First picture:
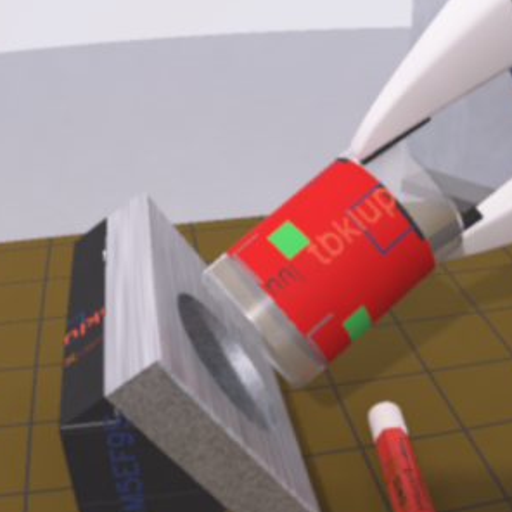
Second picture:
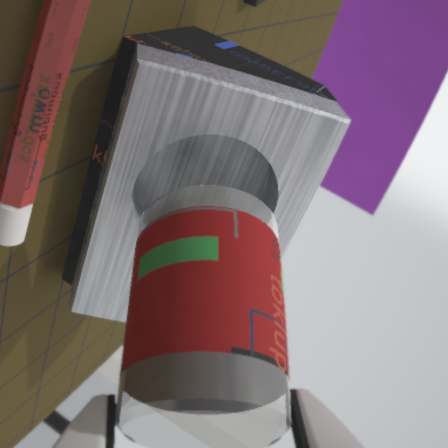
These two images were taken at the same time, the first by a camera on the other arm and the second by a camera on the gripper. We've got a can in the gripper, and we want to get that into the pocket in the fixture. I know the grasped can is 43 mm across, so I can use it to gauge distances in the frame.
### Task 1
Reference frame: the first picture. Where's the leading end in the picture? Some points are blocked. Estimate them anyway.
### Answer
[247, 334]
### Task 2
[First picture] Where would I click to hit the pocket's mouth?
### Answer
[228, 362]
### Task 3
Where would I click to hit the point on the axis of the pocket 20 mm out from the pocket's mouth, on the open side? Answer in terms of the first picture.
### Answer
[286, 322]
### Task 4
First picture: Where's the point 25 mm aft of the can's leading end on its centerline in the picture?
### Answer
[313, 276]
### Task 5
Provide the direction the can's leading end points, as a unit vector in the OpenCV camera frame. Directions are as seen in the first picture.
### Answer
[-0.73, 0.65, -0.22]
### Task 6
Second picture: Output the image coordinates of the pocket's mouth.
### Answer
[206, 200]
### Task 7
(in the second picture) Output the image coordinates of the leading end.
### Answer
[207, 228]
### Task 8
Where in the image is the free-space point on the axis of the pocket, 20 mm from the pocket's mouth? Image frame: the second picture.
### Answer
[213, 239]
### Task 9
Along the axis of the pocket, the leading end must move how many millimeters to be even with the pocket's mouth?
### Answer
8.3 mm
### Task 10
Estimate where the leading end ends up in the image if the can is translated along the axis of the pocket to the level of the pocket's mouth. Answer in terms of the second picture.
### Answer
[205, 213]
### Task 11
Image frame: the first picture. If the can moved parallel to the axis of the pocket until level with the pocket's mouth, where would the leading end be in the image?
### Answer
[224, 350]
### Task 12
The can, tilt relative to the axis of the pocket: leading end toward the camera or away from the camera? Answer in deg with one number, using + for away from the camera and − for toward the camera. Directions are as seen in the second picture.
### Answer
-13
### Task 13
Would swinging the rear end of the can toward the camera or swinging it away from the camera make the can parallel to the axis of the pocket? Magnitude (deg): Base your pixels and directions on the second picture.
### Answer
Toward, 13°
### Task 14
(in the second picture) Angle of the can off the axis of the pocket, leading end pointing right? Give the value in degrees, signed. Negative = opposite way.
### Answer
+8
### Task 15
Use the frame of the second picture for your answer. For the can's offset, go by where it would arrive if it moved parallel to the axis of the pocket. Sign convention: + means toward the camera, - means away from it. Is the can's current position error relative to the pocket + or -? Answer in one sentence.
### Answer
The error is -.
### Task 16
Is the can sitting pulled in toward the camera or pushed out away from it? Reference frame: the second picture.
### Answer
Pushed out away from the camera, 4.6 mm.
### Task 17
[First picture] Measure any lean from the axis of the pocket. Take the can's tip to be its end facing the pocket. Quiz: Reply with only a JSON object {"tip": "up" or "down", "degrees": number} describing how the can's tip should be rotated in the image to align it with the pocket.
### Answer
{"tip": "up", "degrees": 7}
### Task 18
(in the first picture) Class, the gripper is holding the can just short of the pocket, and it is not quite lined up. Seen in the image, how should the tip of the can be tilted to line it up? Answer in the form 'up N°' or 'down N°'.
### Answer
up 7°
